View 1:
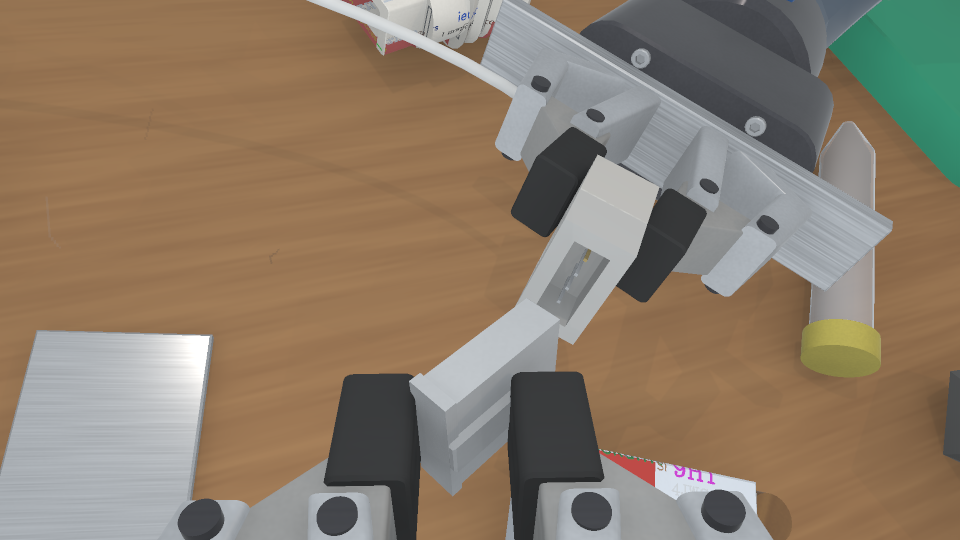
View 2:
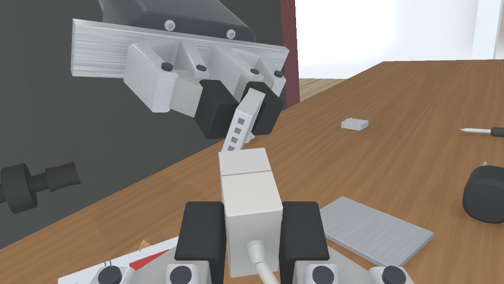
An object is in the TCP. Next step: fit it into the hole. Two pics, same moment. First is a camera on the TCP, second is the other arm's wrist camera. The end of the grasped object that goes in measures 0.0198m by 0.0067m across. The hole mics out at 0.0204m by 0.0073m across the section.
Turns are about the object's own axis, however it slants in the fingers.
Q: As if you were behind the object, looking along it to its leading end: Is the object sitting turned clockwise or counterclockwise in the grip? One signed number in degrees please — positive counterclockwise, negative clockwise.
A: 2
